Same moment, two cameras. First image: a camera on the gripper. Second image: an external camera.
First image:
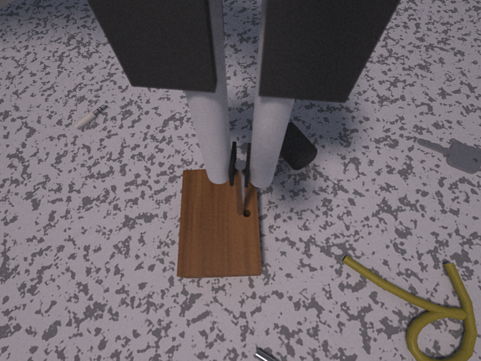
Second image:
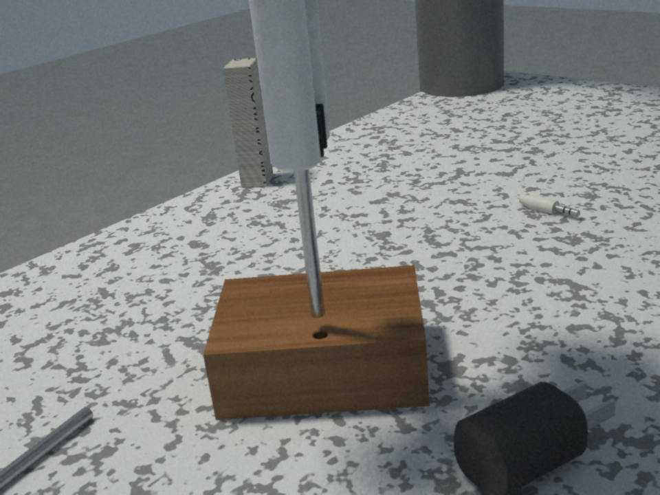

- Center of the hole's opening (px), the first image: [246, 213]
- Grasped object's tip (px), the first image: [240, 211]
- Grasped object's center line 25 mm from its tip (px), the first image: [240, 199]
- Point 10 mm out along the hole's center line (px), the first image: [246, 209]
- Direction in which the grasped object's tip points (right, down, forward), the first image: [0.00, 0.40, 0.92]
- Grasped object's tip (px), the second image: [318, 313]
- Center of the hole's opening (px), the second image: [320, 334]
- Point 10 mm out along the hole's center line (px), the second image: [317, 310]
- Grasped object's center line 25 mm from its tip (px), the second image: [311, 254]
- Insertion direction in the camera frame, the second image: [0.09, 0.90, 0.44]
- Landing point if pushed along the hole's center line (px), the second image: [319, 328]
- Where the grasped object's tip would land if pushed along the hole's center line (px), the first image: [240, 213]
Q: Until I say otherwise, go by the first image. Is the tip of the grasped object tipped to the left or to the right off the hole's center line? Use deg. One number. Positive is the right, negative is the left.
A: -2.9
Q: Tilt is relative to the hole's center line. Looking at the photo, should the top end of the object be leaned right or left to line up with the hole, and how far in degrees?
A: Left, 2.9°
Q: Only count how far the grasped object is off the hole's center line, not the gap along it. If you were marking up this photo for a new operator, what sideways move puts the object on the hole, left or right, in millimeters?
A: Right, 4.4 mm
